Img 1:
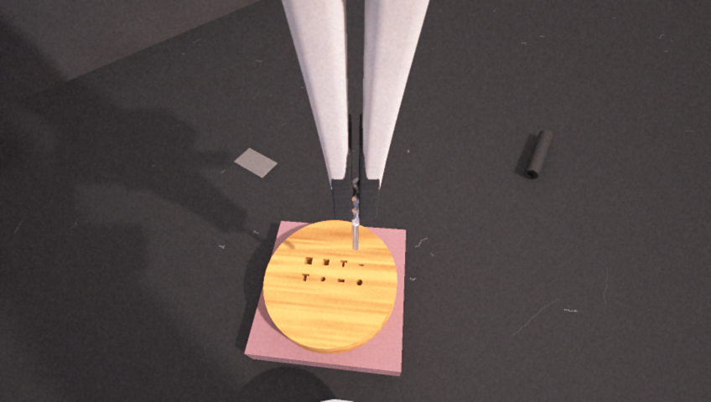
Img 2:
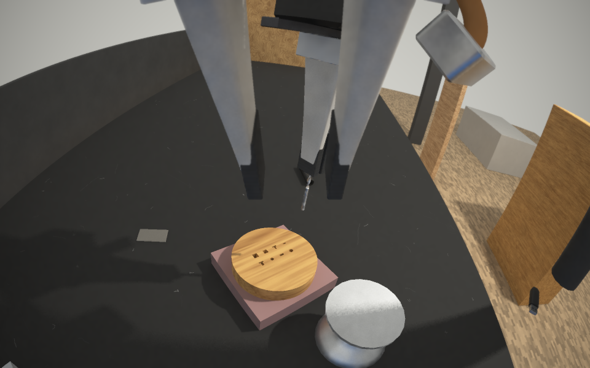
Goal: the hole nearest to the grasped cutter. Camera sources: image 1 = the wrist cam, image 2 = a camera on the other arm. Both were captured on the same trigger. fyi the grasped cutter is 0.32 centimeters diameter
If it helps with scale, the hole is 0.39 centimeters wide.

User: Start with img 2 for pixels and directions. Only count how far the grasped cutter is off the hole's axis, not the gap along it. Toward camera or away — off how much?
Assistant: 1.9 mm toward the camera.

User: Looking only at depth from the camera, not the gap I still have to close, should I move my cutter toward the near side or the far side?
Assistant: Toward the far side.
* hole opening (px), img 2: (291, 250)
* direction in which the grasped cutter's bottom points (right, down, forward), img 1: [0.00, 0.59, 0.81]
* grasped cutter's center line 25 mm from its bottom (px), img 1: (355, 219)
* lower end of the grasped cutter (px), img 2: (302, 209)
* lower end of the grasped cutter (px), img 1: (355, 247)
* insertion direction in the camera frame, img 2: [-0.13, 0.83, 0.54]

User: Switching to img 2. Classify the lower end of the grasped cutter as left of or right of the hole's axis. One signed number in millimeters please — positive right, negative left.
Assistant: 3.5
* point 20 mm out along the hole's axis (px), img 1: (357, 269)

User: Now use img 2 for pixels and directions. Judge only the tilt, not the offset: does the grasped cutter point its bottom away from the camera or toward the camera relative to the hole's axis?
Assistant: toward
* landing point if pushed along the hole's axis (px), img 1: (360, 288)
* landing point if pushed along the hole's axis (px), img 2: (294, 252)
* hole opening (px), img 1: (359, 282)
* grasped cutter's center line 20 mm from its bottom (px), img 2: (306, 190)
